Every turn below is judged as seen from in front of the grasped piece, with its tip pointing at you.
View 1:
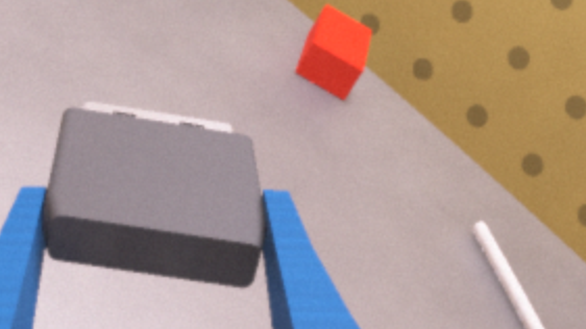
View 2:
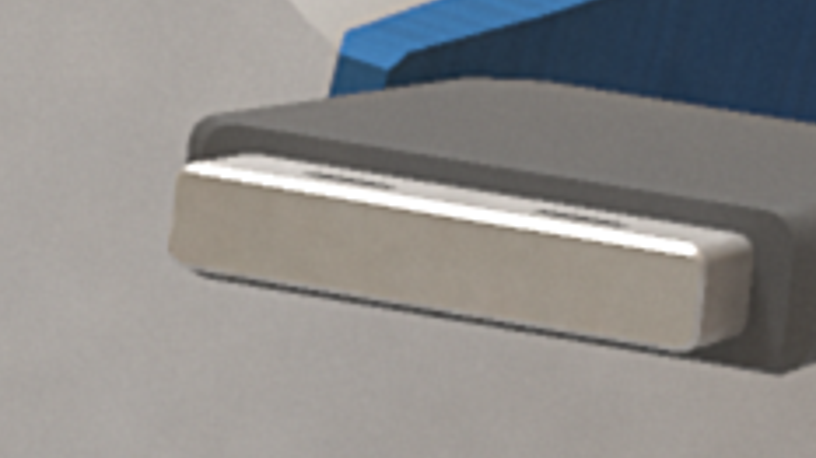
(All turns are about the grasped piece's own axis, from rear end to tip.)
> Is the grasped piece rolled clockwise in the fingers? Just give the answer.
No
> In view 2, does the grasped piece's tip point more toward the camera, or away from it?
Toward
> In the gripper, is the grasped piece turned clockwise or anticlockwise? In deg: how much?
Anticlockwise, 9°
